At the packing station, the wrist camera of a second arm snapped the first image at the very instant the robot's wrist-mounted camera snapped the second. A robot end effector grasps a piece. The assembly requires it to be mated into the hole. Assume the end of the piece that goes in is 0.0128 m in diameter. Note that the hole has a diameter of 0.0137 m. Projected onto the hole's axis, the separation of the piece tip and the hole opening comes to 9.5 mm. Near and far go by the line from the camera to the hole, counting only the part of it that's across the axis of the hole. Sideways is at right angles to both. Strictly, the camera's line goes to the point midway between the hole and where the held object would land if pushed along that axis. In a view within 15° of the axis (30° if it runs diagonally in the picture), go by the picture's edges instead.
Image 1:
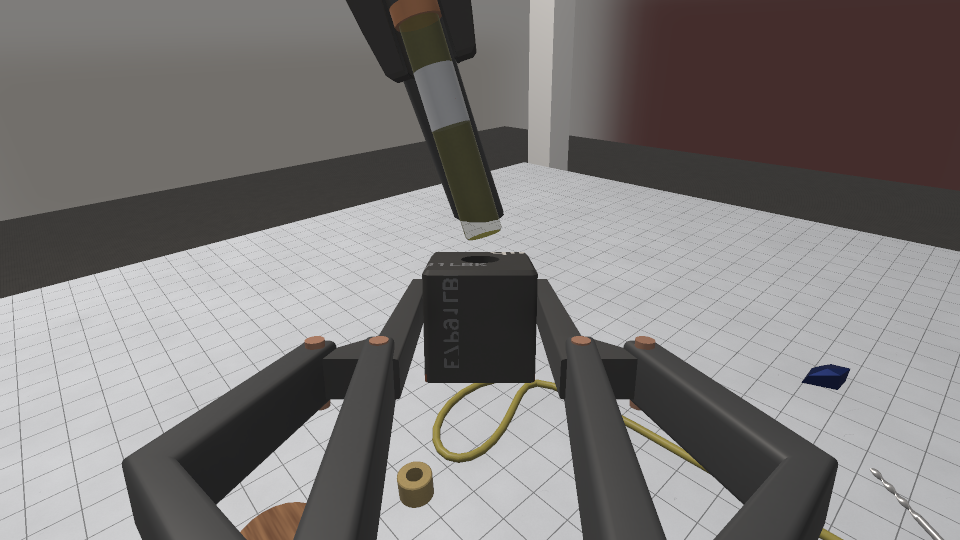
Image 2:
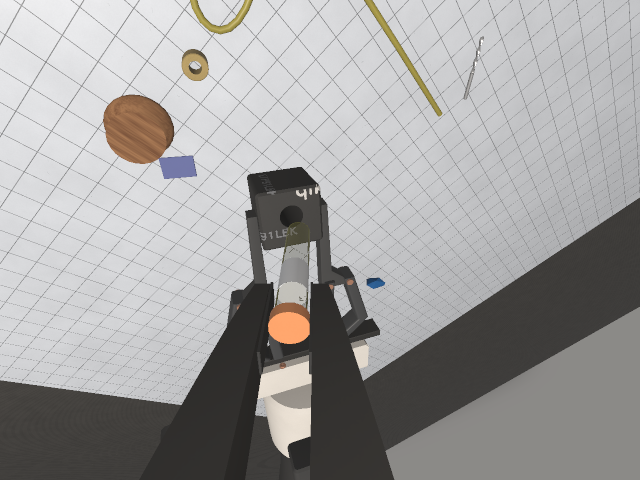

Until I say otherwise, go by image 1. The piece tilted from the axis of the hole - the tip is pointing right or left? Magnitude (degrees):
right, 17°

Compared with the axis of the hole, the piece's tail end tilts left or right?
left

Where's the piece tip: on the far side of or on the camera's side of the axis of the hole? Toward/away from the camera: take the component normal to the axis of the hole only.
camera's side

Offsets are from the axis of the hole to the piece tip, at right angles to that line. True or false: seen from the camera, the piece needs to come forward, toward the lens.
False
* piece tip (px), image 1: (484, 235)
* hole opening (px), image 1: (480, 259)
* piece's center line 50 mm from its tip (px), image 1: (438, 86)
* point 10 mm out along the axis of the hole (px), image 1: (480, 231)
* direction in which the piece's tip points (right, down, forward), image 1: [0.29, 0.93, 0.20]
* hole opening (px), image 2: (291, 216)
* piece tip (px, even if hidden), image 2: (298, 231)
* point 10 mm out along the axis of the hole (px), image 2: (295, 223)
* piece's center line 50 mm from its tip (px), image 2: (293, 286)
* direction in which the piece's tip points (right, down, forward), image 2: [0.00, -0.49, 0.87]
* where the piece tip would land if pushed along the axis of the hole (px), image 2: (294, 224)
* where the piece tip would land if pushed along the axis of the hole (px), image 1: (484, 262)
